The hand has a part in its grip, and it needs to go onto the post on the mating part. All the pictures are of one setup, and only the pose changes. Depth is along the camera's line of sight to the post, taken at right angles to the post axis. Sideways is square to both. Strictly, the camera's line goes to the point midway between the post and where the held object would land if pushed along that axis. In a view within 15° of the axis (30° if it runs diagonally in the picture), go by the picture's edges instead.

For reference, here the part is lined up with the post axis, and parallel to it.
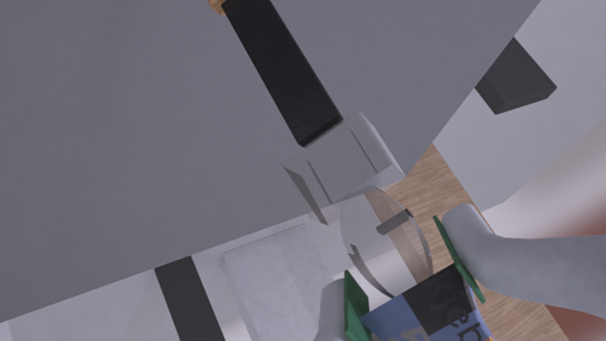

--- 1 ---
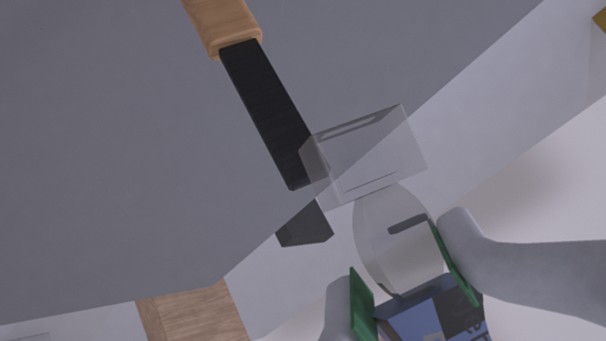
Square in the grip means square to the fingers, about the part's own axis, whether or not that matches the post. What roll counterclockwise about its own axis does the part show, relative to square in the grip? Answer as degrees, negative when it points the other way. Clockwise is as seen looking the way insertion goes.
-30
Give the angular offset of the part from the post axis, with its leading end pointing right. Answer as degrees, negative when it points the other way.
7
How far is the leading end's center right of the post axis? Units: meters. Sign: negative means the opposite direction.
0.0146
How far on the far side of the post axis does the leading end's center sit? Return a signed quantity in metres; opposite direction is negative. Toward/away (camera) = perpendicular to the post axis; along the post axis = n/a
-0.0236
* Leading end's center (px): (348, 127)
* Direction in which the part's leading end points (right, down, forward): [-0.38, -0.92, 0.09]

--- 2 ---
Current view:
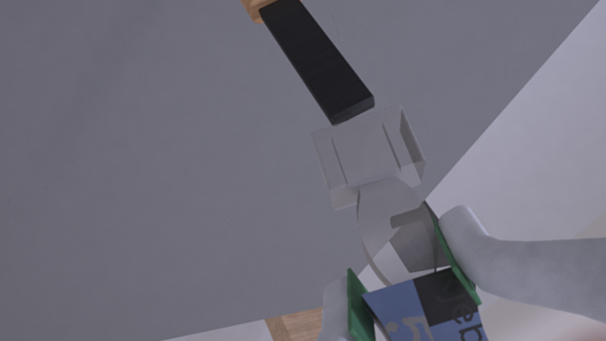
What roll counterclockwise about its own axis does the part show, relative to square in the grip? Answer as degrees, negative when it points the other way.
-19
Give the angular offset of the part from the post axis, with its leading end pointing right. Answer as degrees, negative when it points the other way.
12
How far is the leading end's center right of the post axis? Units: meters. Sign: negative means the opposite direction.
-0.0022
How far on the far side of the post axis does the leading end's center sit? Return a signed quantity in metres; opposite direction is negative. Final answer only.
-0.0020
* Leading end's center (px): (356, 131)
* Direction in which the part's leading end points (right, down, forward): [-0.27, -0.86, 0.43]

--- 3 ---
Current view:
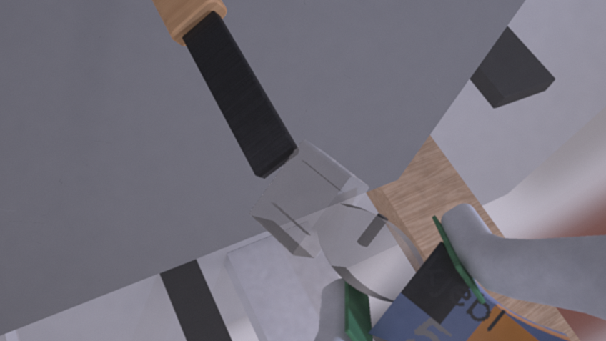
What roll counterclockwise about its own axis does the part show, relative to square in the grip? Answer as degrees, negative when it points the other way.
2
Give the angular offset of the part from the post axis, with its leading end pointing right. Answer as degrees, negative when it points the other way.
-18
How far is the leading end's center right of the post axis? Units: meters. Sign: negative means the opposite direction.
0.0000
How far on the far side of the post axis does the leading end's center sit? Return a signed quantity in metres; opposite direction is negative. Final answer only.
0.0000
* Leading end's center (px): (288, 181)
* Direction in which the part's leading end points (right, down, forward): [-0.69, -0.57, 0.44]

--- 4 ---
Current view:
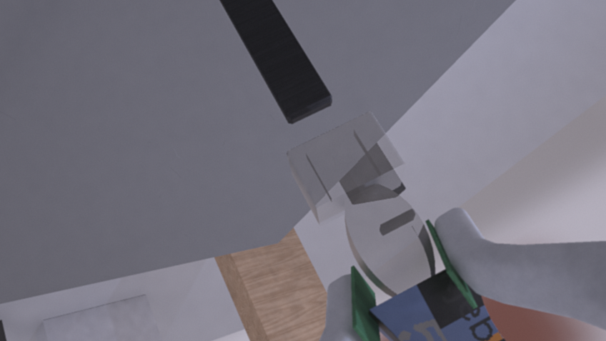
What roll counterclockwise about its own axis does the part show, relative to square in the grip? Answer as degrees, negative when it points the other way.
-21
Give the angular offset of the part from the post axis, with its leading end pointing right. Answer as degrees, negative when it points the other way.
0
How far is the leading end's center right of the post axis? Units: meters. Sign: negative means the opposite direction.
0.0000
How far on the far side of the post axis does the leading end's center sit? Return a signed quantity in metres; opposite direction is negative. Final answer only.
0.0001
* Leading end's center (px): (330, 143)
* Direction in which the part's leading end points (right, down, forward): [-0.45, -0.81, 0.38]

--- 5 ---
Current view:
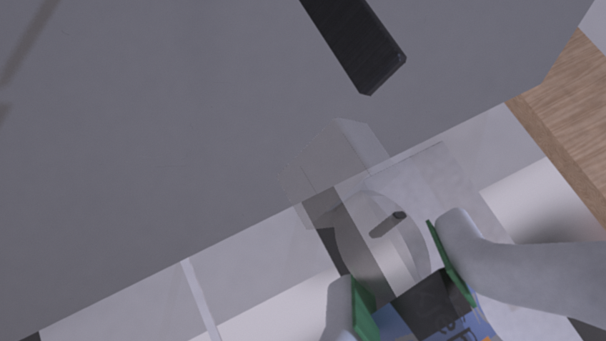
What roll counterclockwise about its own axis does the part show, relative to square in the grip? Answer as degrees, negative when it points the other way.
17
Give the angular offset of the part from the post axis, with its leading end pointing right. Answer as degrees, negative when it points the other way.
-2
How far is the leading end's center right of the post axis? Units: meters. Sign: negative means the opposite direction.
-0.0213
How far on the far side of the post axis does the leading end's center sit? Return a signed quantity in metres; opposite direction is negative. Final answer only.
0.0097
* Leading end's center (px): (321, 149)
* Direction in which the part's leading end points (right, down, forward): [-0.48, -0.79, 0.38]
